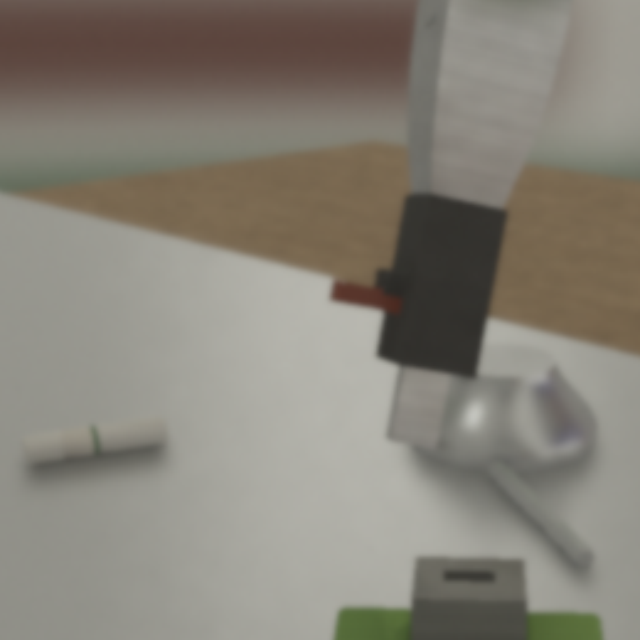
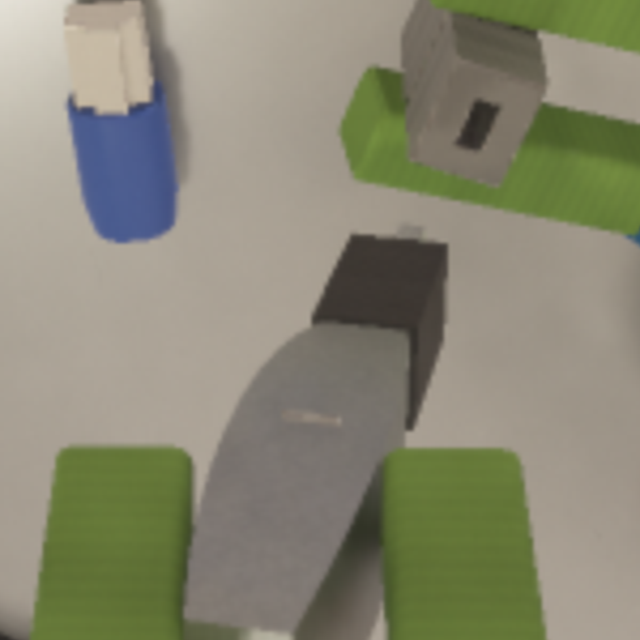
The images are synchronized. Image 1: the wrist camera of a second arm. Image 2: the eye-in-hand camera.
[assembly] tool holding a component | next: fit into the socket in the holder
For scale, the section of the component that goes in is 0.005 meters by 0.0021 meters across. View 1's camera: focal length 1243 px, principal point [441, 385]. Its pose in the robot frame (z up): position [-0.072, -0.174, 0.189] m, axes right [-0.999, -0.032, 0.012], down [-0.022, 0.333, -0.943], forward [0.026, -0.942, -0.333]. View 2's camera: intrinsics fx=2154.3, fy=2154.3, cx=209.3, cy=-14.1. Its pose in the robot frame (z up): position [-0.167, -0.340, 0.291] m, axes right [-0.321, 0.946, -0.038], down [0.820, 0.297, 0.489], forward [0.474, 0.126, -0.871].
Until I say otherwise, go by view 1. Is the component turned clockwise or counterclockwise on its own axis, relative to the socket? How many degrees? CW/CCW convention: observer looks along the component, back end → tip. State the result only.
20° counterclockwise
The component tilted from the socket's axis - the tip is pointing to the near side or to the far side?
near side
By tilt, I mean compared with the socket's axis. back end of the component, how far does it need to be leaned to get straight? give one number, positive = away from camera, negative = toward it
-15°
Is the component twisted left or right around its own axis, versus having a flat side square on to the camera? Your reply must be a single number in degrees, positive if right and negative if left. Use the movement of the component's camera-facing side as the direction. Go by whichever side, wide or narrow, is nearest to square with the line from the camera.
19
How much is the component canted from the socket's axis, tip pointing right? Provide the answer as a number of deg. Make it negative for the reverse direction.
-10
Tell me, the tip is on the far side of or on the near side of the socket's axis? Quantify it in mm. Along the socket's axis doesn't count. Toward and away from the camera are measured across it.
5 mm to the far side
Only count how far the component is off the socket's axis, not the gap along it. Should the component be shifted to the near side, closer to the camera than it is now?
Yes
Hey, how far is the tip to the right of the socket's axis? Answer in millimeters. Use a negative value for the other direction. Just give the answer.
-6
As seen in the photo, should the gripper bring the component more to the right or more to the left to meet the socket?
It should bring it more to the right.
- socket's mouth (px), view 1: [469, 575]
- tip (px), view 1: [410, 443]
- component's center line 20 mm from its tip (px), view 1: [446, 252]
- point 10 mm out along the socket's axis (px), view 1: [471, 486]
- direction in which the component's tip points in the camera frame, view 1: [-0.19, 0.98, 0.07]
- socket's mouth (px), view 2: [478, 126]
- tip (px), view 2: [412, 251]
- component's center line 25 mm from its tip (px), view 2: [363, 372]
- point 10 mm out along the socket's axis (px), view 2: [485, 190]
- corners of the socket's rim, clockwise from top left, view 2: [476, 99], [501, 107], [479, 153], [454, 145]
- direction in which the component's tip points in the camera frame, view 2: [0.24, -0.25, 0.94]
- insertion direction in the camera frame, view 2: [0.04, -0.49, 0.87]
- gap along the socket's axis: 13 mm
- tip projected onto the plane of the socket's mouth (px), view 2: [406, 168]
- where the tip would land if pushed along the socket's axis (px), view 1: [410, 554]
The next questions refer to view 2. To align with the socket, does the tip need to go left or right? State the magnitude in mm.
7 mm right
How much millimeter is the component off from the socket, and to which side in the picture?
7 mm to the left
